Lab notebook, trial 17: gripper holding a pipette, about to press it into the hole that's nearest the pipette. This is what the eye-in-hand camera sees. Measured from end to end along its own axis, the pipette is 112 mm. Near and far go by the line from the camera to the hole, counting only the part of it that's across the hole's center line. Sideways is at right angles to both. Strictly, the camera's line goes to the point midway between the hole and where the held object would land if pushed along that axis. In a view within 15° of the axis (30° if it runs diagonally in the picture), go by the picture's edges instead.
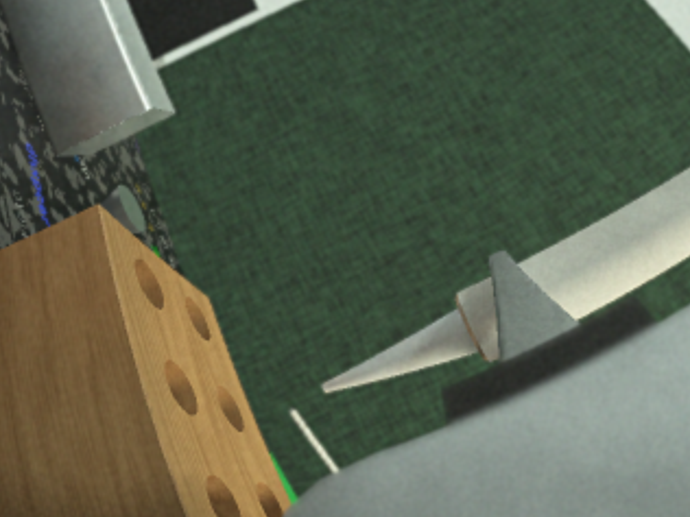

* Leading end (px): (324, 388)
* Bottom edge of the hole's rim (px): (242, 431)
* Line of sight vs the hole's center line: 72.6°
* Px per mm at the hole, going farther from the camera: 1.2
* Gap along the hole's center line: 24 mm
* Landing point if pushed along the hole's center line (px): (239, 425)
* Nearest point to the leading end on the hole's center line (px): (315, 371)
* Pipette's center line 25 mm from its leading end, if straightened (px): (416, 342)

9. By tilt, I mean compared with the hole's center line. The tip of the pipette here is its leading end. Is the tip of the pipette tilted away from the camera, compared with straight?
Yes

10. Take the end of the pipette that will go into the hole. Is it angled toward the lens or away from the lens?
Away from the lens

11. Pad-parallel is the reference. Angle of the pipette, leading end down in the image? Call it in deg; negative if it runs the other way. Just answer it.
0.0

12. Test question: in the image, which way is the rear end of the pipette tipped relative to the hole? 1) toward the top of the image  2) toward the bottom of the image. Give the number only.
2

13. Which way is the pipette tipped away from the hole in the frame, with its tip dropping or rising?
rising
